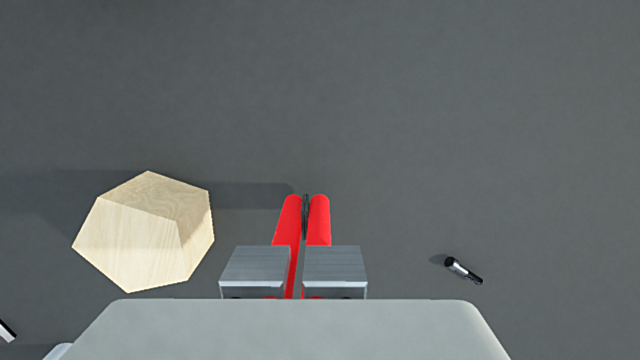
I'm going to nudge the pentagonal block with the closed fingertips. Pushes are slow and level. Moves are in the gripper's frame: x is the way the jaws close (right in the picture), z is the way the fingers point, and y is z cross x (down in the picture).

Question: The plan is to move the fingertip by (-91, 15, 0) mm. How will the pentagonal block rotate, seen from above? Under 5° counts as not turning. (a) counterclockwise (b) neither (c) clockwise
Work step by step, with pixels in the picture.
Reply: The push goes from (307, 207) to (168, 227).
In the picture, it goes mostly left.
The center of mass is at (154, 230). Projected to the push's height, it's at (159, 226).
The push's line passes through the center of mass.
Pushing left, through the center of mass, slides it with almost no turn.
Answer: b
